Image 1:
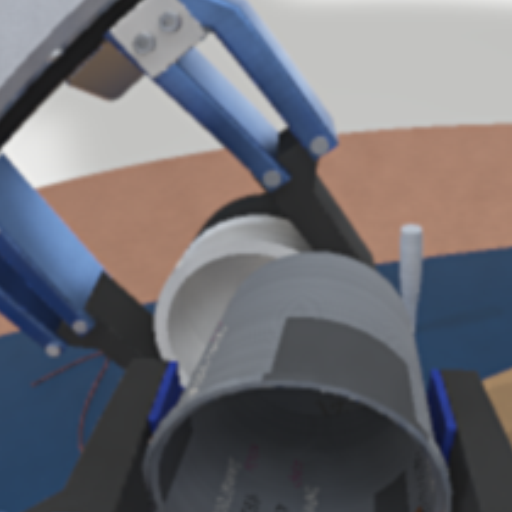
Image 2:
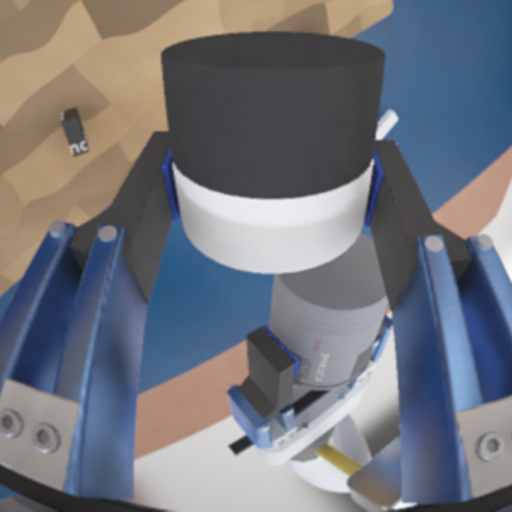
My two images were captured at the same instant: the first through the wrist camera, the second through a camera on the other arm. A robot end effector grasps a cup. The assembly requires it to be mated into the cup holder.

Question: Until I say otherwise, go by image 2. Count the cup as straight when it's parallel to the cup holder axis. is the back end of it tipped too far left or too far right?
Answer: left
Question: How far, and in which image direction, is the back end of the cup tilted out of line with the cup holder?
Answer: 3.0° to the left
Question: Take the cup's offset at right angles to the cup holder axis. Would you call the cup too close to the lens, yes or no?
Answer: No
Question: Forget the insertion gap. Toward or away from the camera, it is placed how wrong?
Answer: Too far away from the camera
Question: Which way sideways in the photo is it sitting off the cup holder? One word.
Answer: right
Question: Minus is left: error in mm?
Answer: 25 mm
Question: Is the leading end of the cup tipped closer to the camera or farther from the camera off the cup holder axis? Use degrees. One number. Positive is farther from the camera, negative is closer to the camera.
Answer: 0.9
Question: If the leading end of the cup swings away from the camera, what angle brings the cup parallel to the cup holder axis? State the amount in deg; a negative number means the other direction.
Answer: -0.9
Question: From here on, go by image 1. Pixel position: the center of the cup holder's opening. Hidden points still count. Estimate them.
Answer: (251, 334)
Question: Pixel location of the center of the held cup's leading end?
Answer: (317, 340)
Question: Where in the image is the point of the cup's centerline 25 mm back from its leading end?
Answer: (309, 397)
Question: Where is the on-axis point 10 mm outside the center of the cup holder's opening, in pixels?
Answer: (247, 350)
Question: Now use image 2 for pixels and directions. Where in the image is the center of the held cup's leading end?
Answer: (337, 263)
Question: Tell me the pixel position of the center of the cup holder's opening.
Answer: (273, 207)
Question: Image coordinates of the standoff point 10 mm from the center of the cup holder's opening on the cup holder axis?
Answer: (273, 230)
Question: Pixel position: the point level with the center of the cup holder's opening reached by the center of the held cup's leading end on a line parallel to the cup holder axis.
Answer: (344, 205)
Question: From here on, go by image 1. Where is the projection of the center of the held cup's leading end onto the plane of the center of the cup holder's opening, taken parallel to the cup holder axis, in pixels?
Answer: (319, 295)
